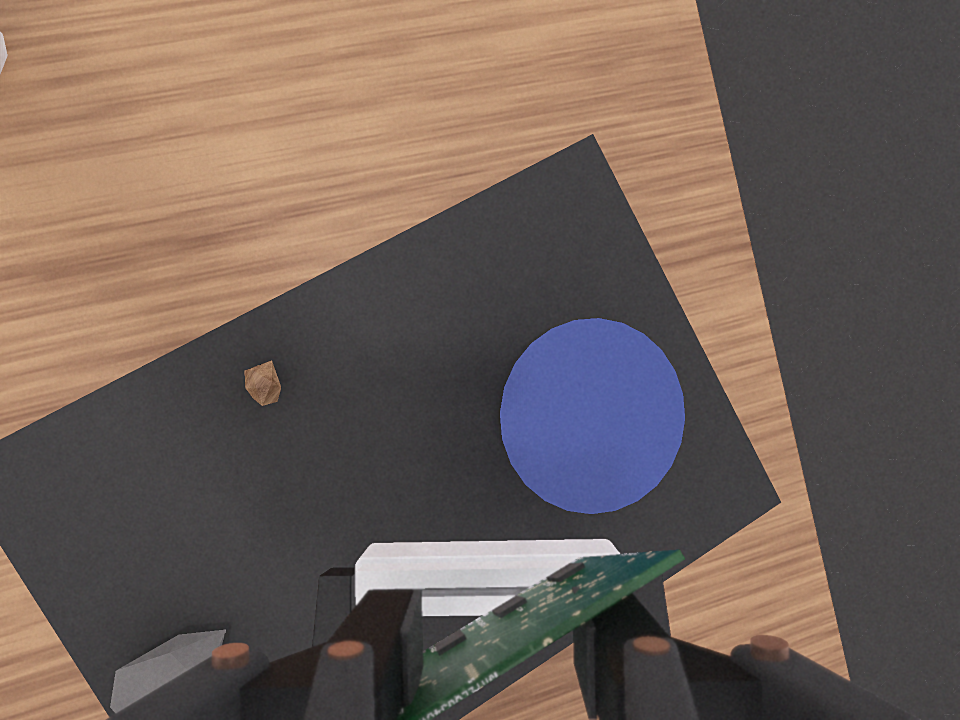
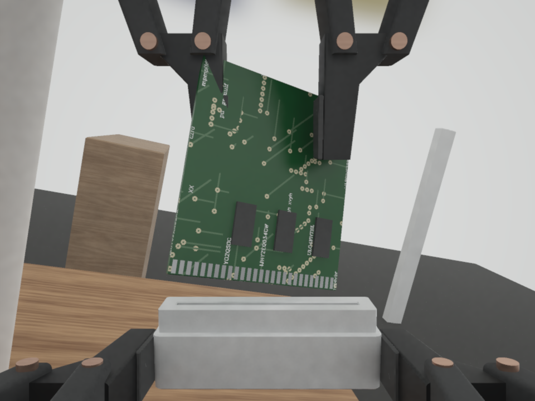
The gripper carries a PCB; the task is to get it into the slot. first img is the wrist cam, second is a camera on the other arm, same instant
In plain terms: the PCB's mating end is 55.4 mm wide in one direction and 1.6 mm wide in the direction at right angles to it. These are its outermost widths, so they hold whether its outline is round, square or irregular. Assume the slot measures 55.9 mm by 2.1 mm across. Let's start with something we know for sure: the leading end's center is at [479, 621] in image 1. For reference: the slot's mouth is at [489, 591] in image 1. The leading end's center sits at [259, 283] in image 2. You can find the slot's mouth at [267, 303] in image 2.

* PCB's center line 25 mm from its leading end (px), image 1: [493, 630]
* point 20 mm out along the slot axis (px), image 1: [489, 619]
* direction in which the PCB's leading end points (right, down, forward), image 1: [-0.10, 0.29, 0.95]
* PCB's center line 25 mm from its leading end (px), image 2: [270, 200]
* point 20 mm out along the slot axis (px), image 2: [267, 239]
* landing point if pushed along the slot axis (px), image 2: [259, 308]
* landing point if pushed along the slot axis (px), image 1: [480, 610]
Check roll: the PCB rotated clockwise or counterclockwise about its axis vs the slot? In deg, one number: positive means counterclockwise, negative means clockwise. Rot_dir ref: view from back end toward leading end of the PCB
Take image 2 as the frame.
27.2
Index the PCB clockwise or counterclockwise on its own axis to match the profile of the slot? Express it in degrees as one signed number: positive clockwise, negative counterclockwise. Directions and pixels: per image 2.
27.2
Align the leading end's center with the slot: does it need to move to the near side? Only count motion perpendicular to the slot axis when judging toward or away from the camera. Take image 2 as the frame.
no
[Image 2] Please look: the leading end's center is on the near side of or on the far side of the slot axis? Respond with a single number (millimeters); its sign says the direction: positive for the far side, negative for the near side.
-4
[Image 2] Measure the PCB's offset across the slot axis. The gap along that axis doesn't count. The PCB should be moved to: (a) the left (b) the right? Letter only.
b
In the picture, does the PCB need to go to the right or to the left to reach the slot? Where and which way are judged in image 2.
It needs to go to the right.
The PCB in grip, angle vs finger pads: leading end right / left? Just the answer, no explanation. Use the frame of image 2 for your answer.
left
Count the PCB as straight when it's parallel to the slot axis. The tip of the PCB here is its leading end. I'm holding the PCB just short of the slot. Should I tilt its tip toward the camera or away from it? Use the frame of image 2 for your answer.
Away from the camera.
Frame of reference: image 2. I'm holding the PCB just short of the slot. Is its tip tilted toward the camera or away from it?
Toward the camera.
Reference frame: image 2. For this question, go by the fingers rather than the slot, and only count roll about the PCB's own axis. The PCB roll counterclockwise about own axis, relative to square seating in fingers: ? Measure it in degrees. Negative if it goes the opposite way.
28.1
